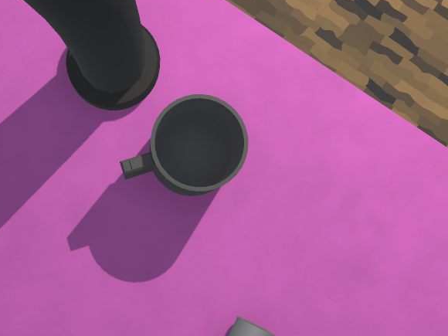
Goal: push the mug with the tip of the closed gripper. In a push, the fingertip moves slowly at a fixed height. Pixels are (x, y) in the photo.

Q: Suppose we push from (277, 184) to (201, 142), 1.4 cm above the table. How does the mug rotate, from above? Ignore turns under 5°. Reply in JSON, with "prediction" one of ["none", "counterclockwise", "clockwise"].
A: {"prediction": "counterclockwise"}
